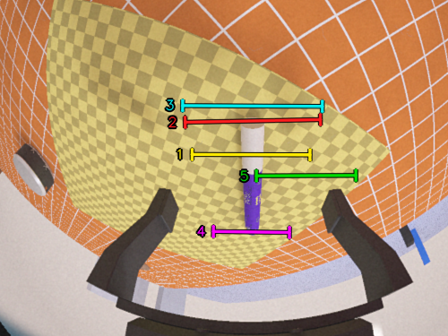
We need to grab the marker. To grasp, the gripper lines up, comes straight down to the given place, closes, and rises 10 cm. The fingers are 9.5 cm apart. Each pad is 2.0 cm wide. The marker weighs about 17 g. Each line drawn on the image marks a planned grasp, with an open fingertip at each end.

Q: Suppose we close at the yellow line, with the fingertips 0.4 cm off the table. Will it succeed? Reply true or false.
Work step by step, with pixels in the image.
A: Open fingertips: (192, 154) and (309, 154)
Way in: clear.
The fingers overlap it by 1.2 cm from their tips.
Width at the pads: 1.5 cm
Once gripped, the pads press on it head-on.
Weight: about 17 g
Center of mass: (252, 191), 3.6 cm horizontally from the middle of where it's gripped
The pads can hold that.
Answer: true
